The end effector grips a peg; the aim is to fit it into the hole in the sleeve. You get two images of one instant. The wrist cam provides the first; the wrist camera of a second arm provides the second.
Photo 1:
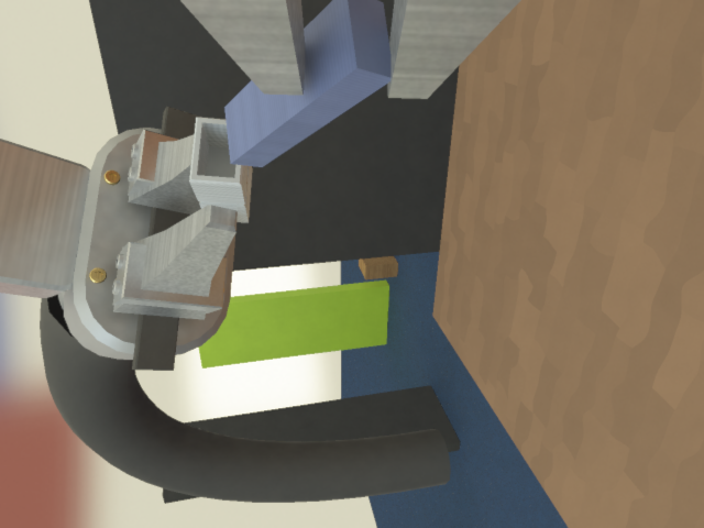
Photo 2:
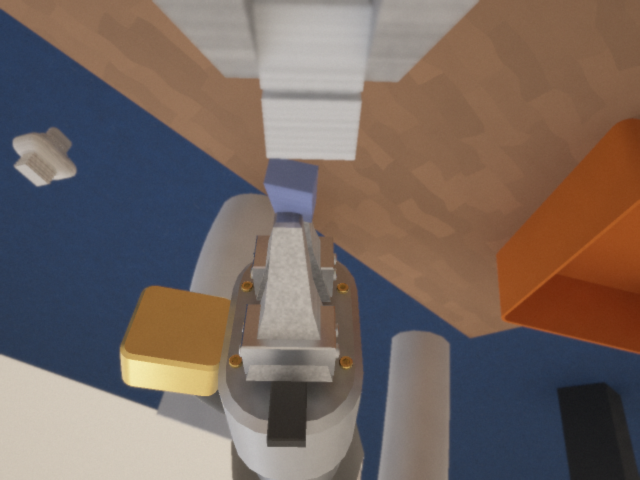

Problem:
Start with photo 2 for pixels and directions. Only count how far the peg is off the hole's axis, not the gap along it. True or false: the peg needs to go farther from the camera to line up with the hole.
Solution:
False

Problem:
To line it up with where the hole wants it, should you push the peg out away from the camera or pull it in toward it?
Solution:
Pull in

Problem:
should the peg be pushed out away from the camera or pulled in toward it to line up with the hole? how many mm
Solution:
pulled in toward the camera, 6.9 mm

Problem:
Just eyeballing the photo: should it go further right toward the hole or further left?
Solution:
It should go further right.

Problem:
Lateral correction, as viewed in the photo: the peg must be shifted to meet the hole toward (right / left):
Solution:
Right

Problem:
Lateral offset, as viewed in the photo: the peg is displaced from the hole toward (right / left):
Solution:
Left

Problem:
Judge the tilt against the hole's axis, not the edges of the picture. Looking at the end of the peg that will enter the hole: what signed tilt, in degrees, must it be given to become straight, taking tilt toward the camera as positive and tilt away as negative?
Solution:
-30°

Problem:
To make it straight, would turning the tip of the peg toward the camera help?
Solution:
No
